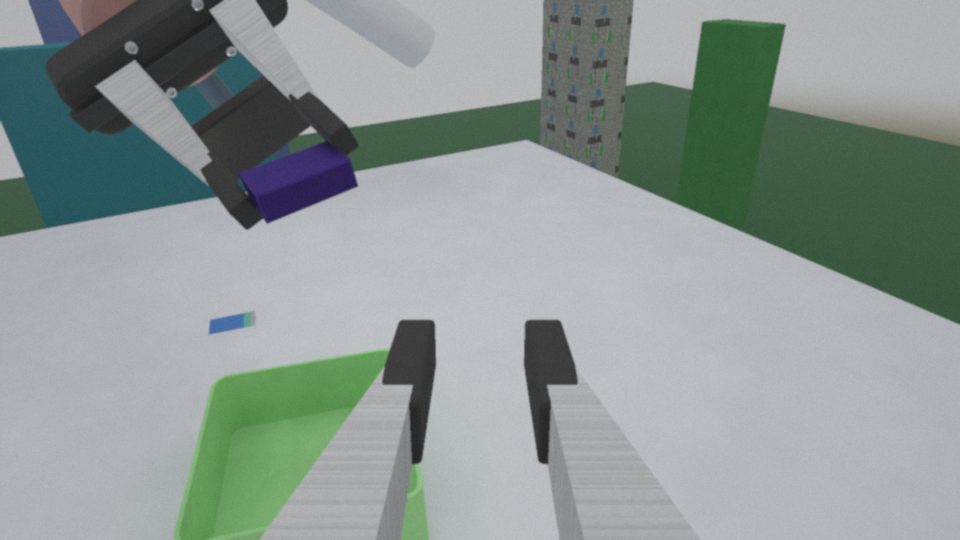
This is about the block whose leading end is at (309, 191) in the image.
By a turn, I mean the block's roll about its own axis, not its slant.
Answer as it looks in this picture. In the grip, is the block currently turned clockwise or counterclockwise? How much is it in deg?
17 degrees clockwise
